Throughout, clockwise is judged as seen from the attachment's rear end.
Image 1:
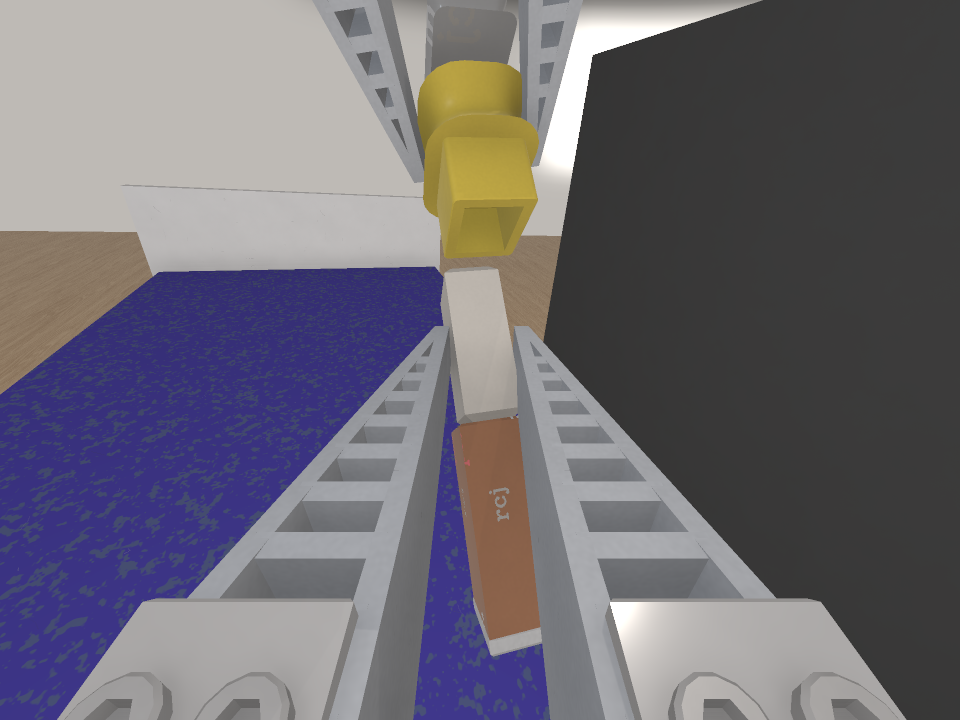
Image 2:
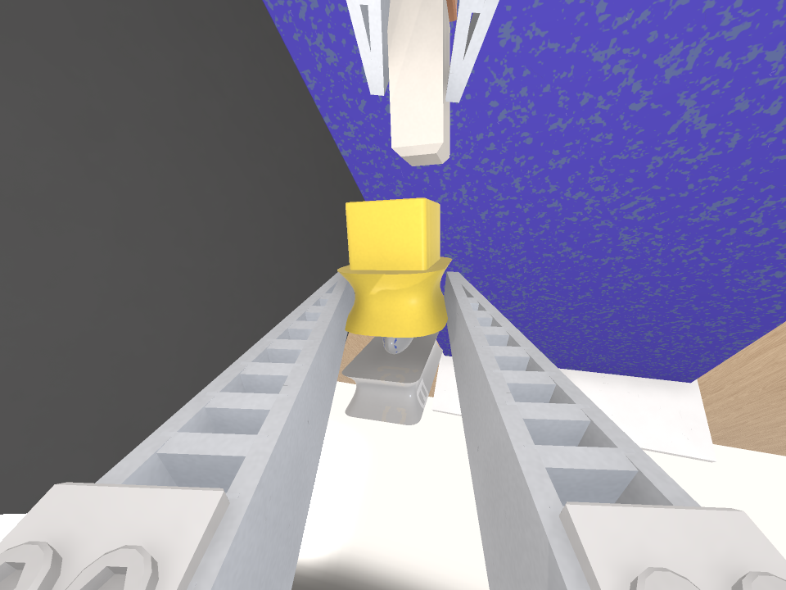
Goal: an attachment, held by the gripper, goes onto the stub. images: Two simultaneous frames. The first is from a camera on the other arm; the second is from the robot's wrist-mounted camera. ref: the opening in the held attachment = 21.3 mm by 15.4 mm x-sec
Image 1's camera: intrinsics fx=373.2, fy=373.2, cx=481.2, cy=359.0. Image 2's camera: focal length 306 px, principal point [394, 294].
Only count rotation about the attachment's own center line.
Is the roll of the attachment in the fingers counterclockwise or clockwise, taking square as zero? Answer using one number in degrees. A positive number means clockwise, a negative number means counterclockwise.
-15
